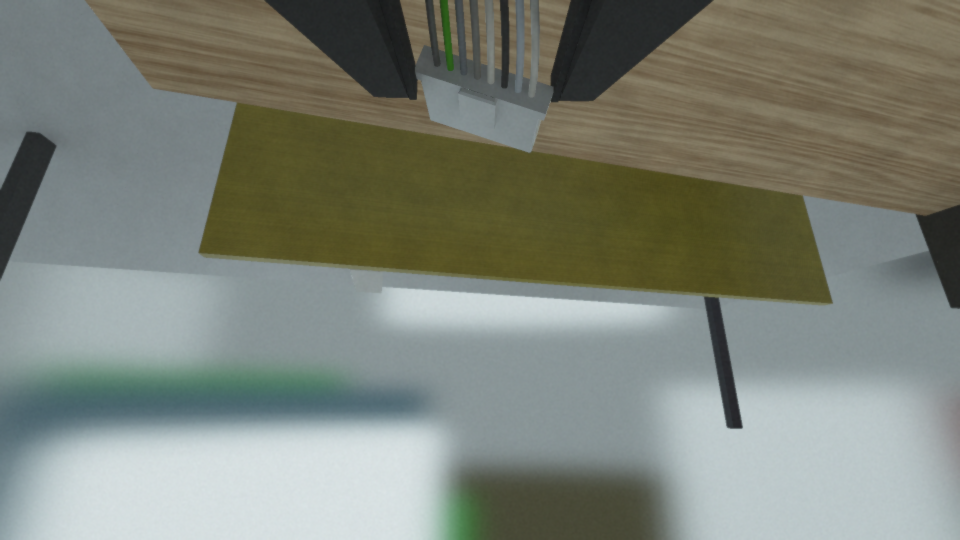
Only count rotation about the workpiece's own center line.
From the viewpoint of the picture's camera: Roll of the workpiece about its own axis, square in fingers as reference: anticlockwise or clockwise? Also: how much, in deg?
clockwise, 19°

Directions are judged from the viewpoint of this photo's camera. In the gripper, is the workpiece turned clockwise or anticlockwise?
clockwise

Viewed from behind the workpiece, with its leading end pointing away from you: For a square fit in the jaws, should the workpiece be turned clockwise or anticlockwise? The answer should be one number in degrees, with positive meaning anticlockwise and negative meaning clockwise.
+19

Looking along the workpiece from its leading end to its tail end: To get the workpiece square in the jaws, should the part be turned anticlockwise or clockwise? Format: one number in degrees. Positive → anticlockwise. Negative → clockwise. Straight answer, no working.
-19
